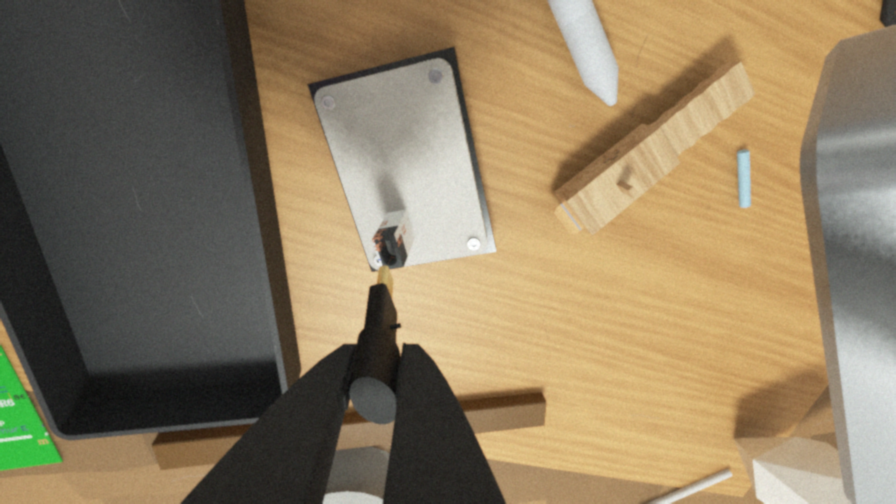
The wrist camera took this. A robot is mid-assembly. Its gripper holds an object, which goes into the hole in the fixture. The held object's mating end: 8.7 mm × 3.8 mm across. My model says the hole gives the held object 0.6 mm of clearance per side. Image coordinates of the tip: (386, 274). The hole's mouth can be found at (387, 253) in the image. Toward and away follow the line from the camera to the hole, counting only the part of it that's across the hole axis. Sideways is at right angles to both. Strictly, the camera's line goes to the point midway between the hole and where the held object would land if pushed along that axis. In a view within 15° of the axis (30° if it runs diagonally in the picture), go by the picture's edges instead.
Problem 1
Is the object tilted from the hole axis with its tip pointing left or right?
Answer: left
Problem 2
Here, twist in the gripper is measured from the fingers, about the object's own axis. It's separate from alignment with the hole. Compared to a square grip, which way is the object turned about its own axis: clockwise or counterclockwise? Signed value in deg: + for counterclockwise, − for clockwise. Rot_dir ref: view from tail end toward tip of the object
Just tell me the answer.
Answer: +12
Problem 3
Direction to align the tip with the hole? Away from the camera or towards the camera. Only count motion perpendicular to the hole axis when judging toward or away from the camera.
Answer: towards
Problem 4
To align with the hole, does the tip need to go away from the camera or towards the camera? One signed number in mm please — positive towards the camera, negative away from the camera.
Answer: +3.3
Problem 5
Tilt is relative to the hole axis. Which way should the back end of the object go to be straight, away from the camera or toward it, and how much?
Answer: Toward the camera, 5 degrees.
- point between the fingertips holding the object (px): (382, 348)
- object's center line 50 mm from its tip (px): (375, 394)
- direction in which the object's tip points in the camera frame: [-0.06, -0.57, 0.82]
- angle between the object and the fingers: 8°
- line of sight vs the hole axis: 29°
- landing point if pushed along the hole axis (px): (391, 263)
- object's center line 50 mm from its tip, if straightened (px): (342, 371)
